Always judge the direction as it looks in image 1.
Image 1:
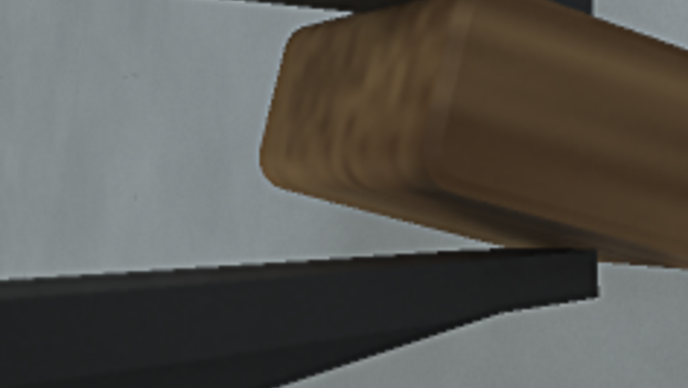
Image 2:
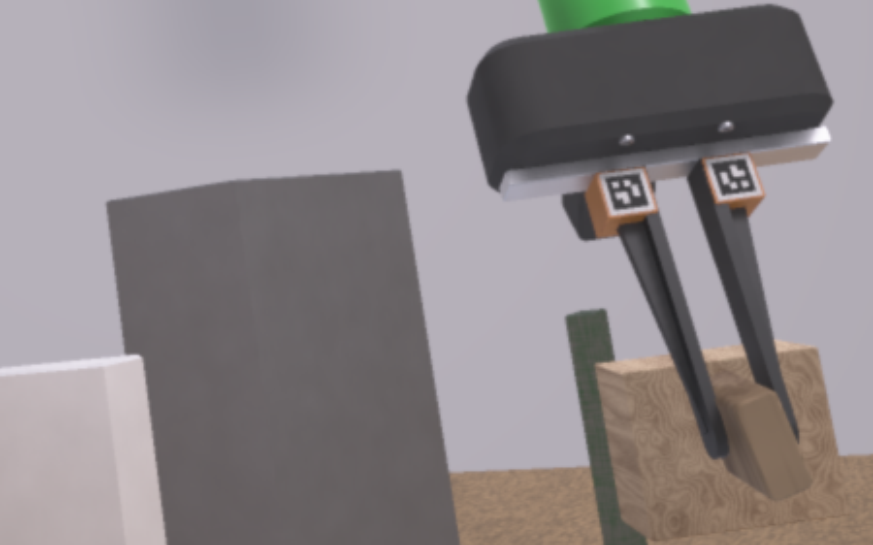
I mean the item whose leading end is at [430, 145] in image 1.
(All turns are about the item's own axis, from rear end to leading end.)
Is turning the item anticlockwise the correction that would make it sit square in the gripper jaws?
Yes
